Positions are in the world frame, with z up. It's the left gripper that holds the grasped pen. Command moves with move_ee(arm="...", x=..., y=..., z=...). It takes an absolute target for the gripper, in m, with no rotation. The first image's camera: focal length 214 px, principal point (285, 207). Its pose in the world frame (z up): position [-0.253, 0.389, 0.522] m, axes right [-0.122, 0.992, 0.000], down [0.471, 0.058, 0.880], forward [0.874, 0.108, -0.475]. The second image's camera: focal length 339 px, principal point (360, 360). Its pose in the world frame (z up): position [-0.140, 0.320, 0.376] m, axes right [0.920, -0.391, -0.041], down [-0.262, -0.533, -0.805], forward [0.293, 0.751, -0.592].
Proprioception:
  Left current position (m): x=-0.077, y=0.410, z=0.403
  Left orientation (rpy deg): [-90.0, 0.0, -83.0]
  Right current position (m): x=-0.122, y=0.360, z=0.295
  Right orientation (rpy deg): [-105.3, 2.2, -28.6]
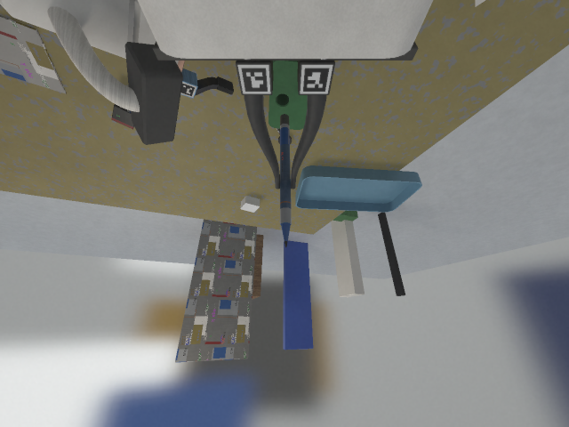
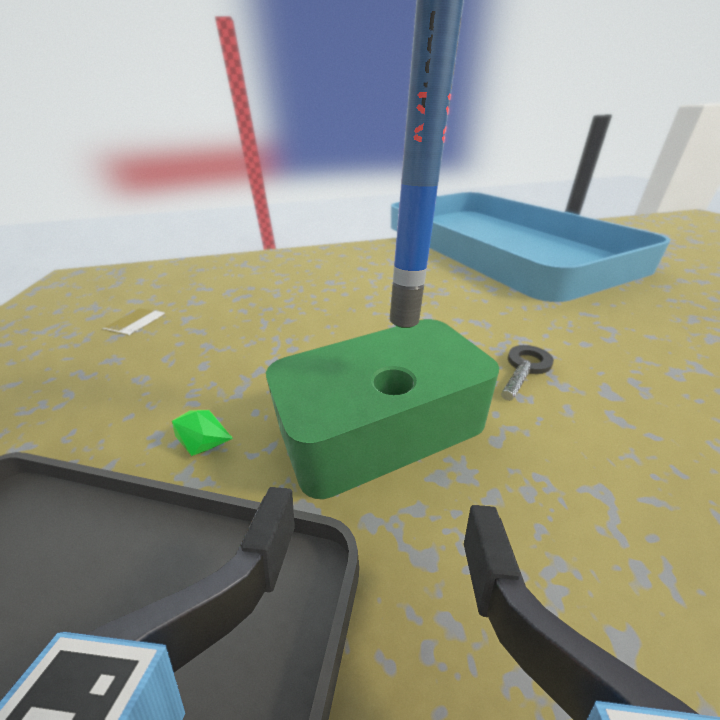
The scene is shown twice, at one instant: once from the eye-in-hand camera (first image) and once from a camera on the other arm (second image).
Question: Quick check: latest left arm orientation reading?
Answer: [-90.0, 0.0, -83.0]

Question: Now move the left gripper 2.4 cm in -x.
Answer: move_ee(arm="left", x=-0.101, y=0.410, z=0.403)
